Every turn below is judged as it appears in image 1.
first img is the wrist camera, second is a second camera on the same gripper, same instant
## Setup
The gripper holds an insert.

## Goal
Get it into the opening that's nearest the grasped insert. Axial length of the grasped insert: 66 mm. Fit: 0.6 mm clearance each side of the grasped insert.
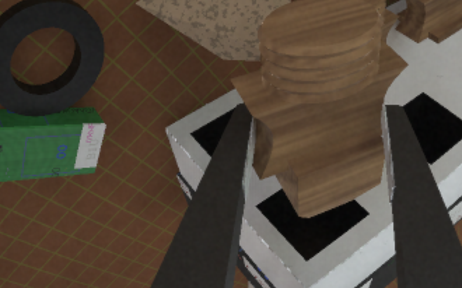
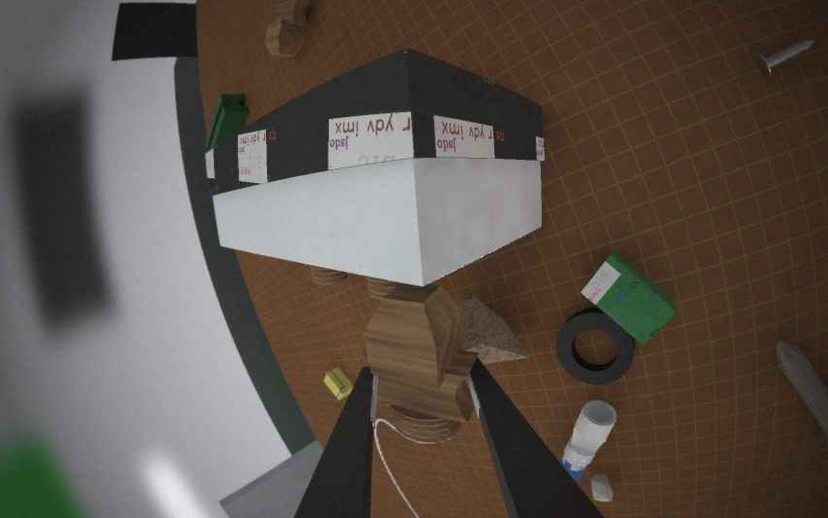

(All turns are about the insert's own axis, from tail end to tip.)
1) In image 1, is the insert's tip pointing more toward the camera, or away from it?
away
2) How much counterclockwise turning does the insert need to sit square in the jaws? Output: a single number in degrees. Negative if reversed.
-28
